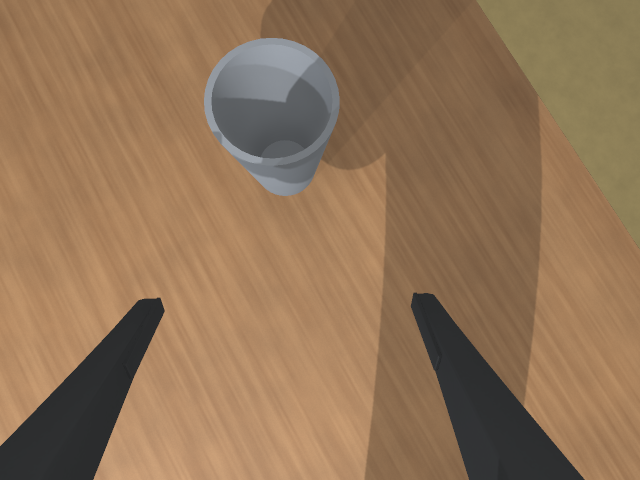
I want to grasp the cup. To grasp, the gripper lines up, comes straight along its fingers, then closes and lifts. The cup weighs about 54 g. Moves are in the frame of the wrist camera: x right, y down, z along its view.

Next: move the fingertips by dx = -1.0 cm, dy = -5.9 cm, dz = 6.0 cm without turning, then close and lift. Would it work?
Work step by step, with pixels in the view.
Open fingertips: (194, 177) and (366, 176)
Their height above the table: 6.4 cm
Way in: clear.
The fingers overlap it by 0.7 cm from their tips.
They meet a corner or a slope.
That's too steep for friction to hold.
Answer: No
